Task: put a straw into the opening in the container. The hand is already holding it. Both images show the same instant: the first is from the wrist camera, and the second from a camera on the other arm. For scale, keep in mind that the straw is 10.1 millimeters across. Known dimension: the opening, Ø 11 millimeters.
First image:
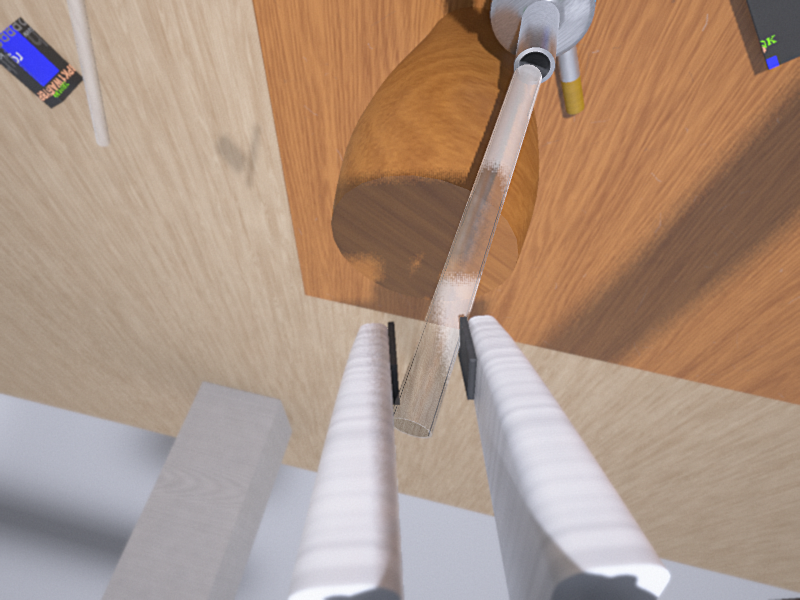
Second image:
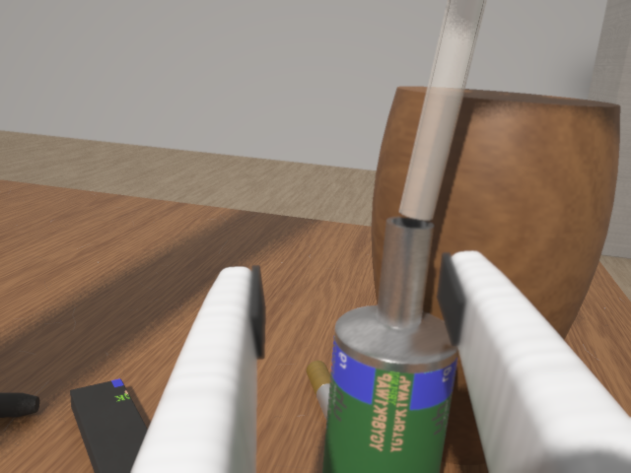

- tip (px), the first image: x=527, y=77
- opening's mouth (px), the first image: x=534, y=66
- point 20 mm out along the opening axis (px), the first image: x=529, y=101
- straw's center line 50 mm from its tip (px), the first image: x=495, y=173
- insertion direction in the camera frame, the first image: [0.22, -0.82, 0.53]
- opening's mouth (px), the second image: x=410, y=222
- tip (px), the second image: x=415, y=214
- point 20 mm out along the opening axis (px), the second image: x=418, y=155
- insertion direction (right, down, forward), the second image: [-0.07, 0.95, 0.30]
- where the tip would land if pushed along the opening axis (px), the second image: x=415, y=220
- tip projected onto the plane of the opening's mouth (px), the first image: x=527, y=74

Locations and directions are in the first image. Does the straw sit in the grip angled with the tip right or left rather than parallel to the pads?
right

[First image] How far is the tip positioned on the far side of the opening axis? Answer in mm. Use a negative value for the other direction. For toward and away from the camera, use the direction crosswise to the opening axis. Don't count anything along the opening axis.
+3.2

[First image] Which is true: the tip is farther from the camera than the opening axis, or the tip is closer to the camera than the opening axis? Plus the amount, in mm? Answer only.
farther, 3.2 mm

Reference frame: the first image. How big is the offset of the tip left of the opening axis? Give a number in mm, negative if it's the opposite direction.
+1.8

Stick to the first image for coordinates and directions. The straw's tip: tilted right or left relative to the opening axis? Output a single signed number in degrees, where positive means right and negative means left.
+6

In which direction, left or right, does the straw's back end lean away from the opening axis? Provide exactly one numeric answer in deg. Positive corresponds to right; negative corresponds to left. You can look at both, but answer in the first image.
-6

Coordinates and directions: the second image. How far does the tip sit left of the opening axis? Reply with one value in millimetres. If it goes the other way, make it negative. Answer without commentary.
-1.4

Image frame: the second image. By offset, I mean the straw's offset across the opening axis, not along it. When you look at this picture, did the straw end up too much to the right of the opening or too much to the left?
right

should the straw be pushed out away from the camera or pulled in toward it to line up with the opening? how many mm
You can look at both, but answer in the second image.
pulled in toward the camera, 3.4 mm

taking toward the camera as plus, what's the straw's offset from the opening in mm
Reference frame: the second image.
-3.4 mm
